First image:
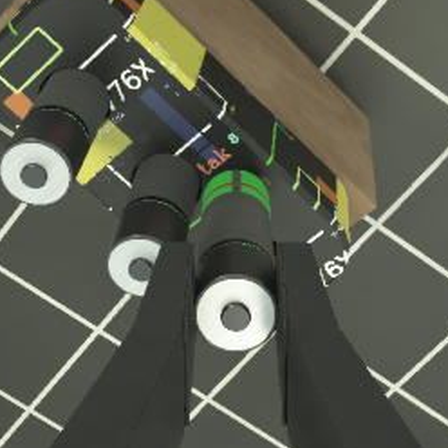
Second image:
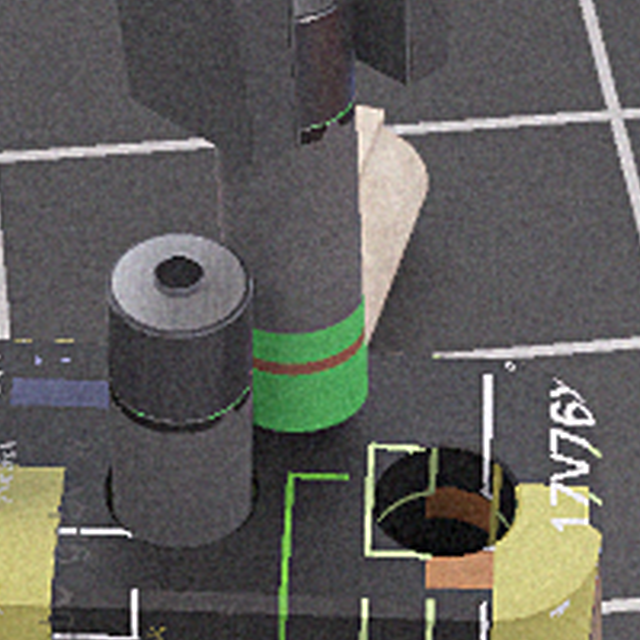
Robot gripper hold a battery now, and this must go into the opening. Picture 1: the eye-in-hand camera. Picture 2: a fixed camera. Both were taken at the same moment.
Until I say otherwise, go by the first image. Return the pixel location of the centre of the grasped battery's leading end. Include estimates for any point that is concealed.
(235, 200)

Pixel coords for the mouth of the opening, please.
(252, 263)

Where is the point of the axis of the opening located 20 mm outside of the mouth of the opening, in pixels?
(245, 319)

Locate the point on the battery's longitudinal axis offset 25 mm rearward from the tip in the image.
(235, 250)

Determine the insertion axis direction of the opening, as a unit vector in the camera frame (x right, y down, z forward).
[0.09, -0.40, 0.91]

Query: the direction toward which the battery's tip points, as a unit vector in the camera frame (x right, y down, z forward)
[0.00, -0.24, 0.97]

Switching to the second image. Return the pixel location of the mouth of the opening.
(445, 498)

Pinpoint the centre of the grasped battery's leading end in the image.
(299, 392)

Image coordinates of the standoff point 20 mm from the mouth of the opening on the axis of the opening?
(453, 368)

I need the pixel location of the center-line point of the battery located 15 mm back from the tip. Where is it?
(293, 276)

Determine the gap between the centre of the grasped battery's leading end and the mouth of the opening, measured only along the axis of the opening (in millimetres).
3.9

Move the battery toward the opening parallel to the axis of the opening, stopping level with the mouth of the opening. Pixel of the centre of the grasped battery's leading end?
(299, 417)

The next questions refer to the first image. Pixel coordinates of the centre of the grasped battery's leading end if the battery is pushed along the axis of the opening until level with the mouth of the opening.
(237, 191)

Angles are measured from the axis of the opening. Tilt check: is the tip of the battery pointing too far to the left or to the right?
left

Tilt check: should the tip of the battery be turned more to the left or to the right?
right

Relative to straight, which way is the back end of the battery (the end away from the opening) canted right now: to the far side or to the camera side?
Camera side

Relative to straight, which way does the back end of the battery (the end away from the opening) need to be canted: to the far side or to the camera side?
Far side

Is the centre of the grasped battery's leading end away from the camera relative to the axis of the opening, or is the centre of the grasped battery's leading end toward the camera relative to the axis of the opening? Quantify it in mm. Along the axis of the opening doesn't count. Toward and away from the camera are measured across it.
18.1 mm toward

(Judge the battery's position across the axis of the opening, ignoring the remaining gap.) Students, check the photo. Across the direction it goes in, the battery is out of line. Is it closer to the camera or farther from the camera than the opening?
Closer
